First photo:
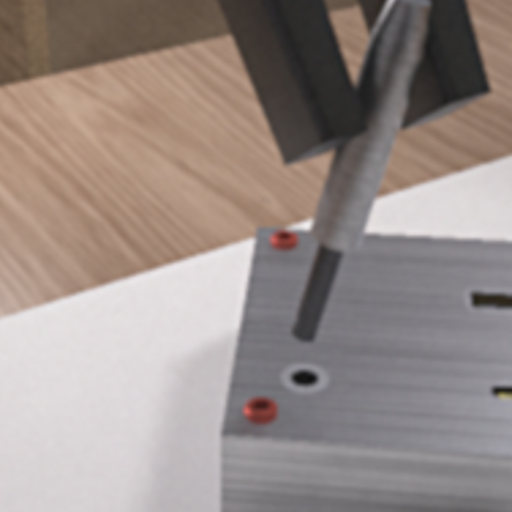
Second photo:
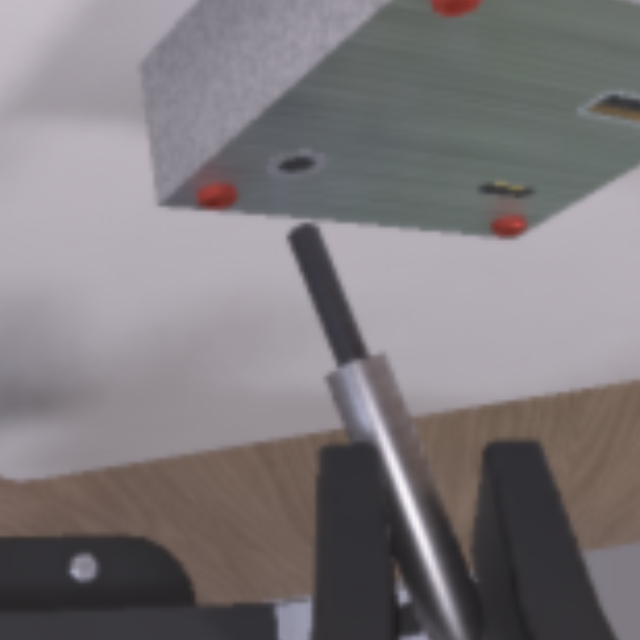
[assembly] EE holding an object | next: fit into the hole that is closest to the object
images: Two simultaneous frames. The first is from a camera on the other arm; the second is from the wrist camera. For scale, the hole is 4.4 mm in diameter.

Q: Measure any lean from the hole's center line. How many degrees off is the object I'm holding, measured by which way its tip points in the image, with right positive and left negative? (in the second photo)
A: -12°
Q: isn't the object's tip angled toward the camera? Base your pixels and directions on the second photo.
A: yes
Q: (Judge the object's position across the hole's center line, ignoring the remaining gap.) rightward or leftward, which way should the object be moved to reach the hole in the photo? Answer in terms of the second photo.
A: rightward
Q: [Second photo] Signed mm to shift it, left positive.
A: -0.8 mm
